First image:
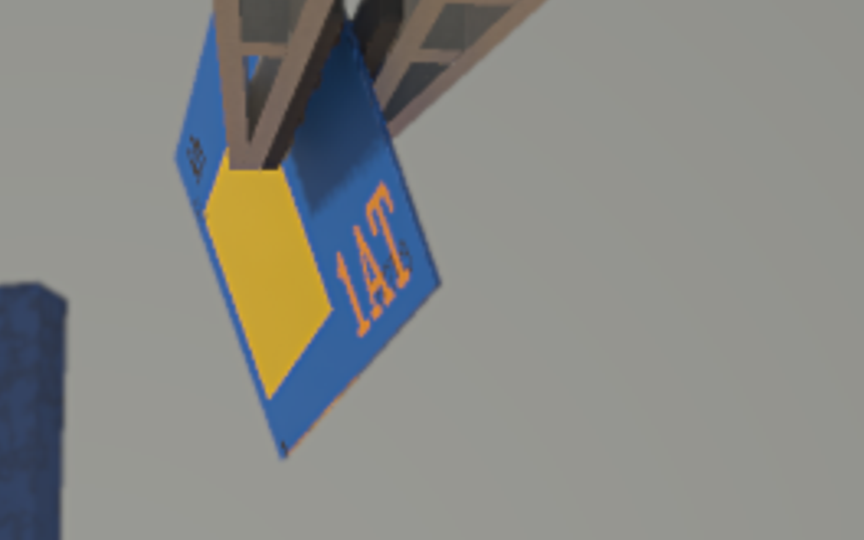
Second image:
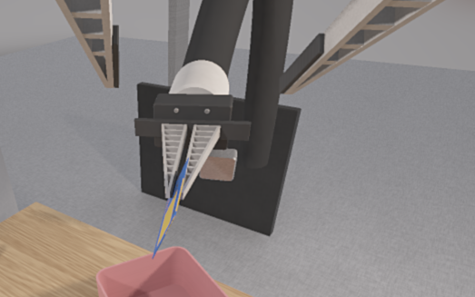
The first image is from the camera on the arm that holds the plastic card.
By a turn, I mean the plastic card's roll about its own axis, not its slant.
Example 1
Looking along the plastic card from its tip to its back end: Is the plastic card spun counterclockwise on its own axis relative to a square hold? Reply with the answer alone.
No
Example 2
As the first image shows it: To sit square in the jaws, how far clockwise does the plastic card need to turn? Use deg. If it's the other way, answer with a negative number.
21
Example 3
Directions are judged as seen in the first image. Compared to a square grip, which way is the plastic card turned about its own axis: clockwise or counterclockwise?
Counterclockwise
